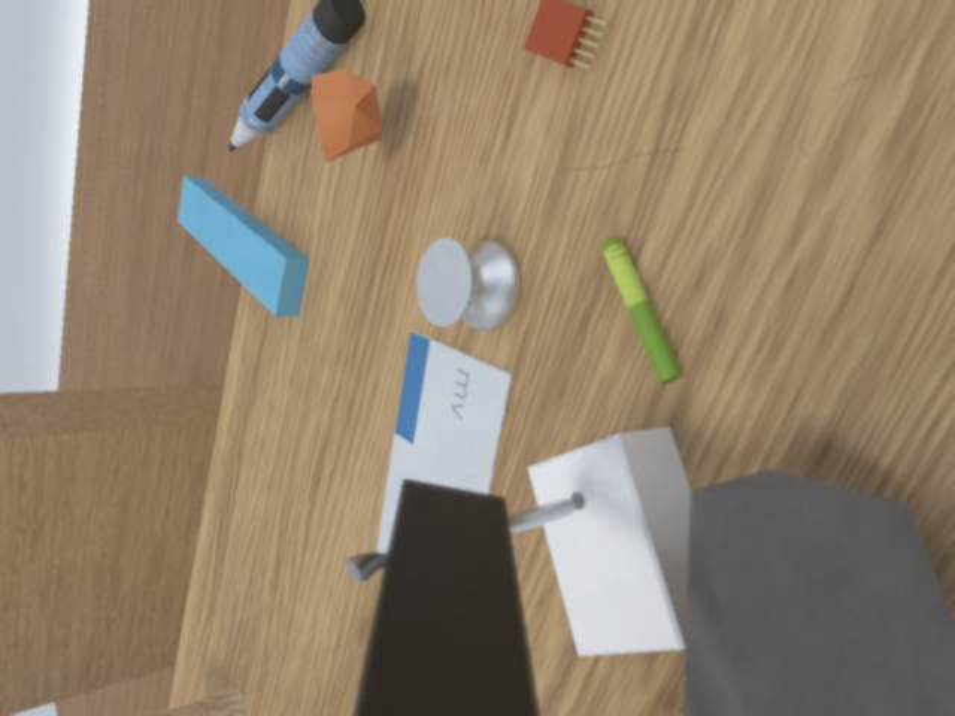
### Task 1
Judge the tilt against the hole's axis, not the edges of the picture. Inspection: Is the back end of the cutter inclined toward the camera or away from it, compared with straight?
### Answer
The back end is inclined 15° toward the camera.

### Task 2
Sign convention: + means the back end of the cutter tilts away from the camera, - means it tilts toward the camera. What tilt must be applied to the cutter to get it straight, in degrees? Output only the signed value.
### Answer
+15

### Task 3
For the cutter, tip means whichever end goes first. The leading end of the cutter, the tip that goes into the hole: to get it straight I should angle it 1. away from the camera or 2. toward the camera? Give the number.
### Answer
2

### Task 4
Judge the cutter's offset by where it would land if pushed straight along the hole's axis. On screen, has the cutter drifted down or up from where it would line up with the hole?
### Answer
Down

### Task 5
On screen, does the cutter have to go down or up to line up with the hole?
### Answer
Up

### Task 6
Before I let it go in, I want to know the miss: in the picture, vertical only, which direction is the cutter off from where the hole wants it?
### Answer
Down
